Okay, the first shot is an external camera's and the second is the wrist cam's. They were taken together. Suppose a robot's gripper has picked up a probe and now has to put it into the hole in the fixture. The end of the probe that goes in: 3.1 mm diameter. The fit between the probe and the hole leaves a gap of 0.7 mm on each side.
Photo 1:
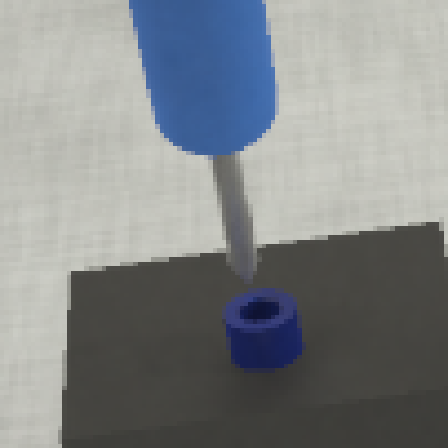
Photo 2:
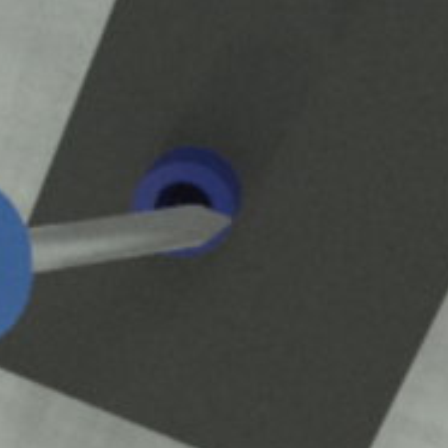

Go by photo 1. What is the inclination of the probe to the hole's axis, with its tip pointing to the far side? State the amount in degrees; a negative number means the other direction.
+27
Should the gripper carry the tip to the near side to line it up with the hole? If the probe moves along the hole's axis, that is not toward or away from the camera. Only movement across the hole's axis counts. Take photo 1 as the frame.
yes
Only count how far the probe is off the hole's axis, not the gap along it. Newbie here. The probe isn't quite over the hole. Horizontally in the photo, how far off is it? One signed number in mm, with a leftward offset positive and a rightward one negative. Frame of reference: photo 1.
+0.7 mm
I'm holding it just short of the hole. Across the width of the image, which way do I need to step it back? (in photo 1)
To the right.
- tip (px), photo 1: [248, 281]
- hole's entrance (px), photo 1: [259, 309]
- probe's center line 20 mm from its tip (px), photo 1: [229, 179]
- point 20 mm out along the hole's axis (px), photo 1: [231, 142]
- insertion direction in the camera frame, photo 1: [0.15, 0.83, 0.53]
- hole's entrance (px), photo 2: [182, 210]
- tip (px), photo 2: [228, 220]
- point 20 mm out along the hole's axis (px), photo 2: [144, 282]
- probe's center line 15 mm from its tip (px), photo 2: [116, 237]
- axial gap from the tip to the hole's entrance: 1.3 mm
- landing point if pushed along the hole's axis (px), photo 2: [230, 215]
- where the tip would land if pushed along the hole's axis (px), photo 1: [249, 292]
